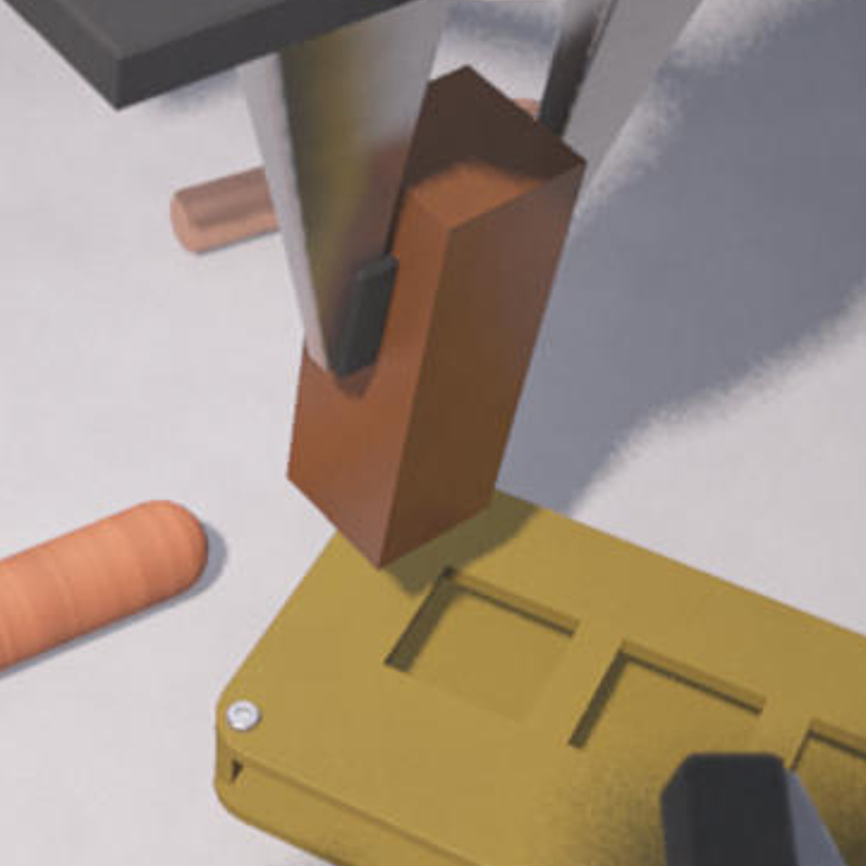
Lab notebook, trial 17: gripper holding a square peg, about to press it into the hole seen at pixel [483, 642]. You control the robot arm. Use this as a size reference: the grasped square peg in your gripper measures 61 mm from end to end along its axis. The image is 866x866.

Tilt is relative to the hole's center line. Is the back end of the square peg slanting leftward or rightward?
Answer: It slants rightward.
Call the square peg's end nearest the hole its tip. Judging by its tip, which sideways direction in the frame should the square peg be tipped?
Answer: Right
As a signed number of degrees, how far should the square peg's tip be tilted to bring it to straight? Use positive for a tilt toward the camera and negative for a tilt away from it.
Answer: +2°
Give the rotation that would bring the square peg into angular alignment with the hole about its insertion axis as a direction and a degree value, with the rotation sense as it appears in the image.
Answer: anticlockwise 24 deg
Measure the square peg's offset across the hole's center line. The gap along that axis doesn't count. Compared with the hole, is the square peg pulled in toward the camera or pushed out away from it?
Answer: Pushed out
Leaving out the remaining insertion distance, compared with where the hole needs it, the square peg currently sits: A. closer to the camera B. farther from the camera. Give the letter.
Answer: B
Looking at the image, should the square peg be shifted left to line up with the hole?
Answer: No
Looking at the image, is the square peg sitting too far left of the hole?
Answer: Yes
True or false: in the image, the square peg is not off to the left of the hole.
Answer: False
